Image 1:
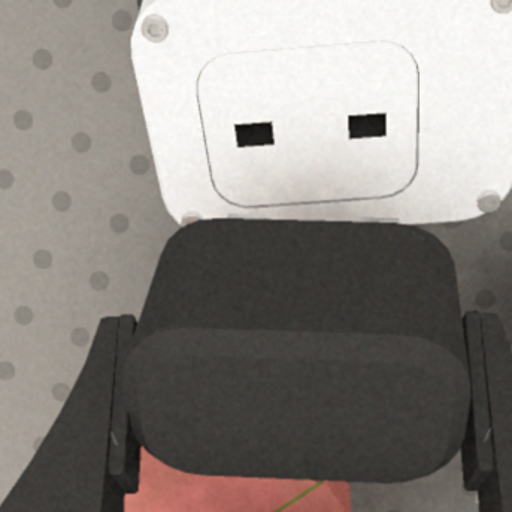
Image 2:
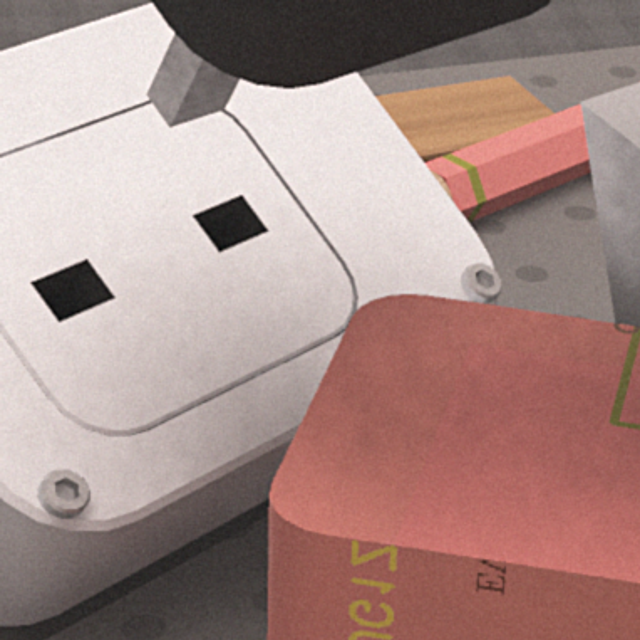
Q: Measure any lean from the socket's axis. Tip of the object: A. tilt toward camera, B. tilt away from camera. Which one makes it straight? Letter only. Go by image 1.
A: A
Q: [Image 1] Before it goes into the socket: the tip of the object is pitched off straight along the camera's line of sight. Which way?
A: Away from the lens
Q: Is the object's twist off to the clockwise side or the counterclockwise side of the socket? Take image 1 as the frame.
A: clockwise
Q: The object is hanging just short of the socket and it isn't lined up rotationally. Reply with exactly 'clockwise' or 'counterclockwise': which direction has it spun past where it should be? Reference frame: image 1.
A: clockwise
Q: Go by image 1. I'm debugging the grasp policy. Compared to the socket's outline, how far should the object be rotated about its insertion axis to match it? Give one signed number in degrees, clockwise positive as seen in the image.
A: -4°
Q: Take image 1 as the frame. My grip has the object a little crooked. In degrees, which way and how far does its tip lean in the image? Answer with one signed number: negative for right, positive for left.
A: -4°
